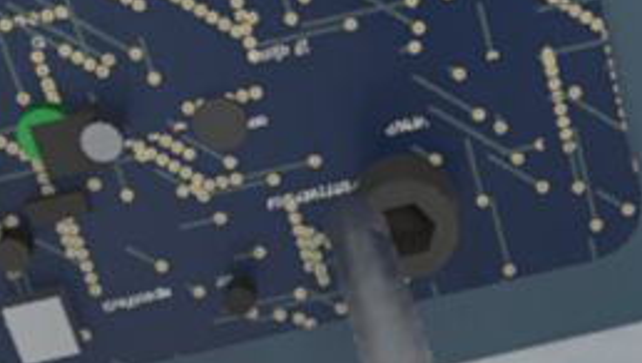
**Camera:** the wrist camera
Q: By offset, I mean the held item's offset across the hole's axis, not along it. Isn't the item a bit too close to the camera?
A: Yes

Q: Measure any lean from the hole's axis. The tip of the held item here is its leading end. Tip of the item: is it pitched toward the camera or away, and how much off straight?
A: Toward, 7°

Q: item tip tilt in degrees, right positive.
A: -9

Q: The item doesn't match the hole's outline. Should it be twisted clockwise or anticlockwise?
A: anticlockwise

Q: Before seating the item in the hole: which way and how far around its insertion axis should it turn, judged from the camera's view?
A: counterclockwise 12°

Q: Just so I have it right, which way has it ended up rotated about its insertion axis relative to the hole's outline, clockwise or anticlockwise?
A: Clockwise

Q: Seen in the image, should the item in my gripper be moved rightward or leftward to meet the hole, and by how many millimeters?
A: Rightward, 7 mm
